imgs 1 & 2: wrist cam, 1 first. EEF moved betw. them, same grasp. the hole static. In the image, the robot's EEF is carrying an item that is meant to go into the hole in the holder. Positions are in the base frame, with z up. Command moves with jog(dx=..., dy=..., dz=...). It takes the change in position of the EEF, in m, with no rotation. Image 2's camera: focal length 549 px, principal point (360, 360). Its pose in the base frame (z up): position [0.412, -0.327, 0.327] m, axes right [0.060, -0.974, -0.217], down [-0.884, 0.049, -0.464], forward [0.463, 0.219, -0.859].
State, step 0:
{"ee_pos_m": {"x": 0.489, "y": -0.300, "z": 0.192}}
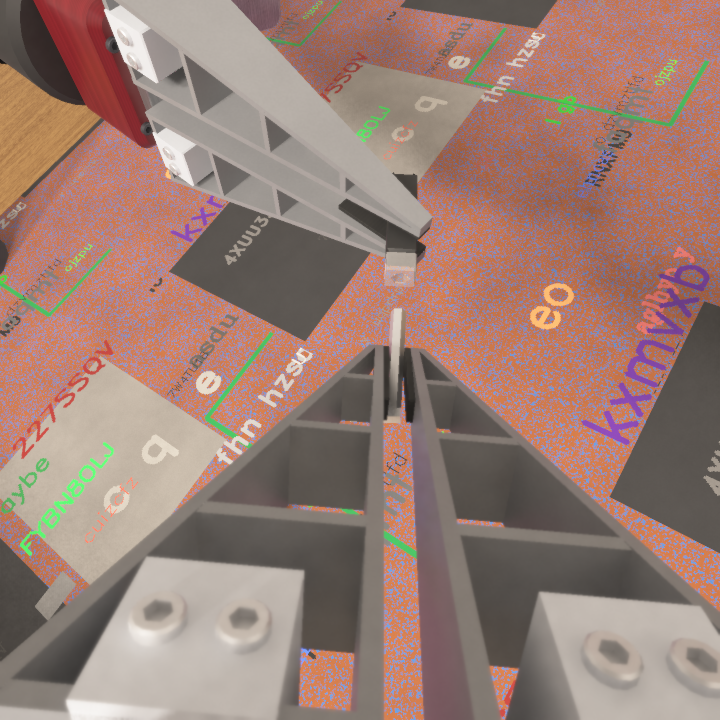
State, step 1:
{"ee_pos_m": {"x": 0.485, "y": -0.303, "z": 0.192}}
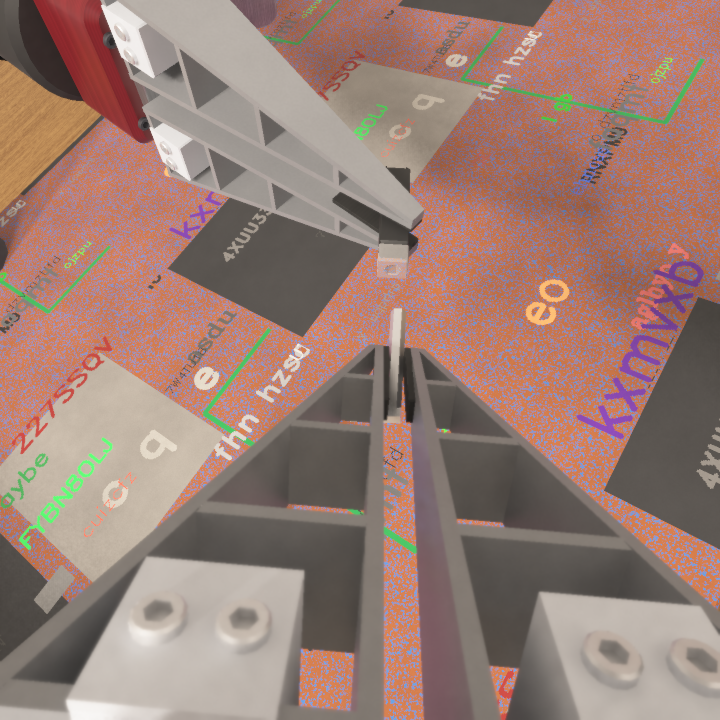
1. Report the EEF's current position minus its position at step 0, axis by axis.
{"x": -0.004, "y": -0.003, "z": 0.000}
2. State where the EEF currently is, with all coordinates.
{"x": 0.485, "y": -0.303, "z": 0.192}
